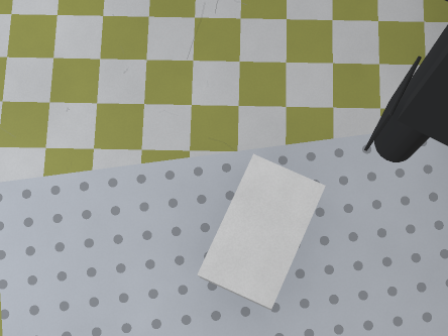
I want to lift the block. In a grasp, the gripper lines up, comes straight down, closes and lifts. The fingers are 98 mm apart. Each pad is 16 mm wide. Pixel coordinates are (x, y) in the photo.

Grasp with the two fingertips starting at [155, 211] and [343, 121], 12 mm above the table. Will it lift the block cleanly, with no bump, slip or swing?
No.
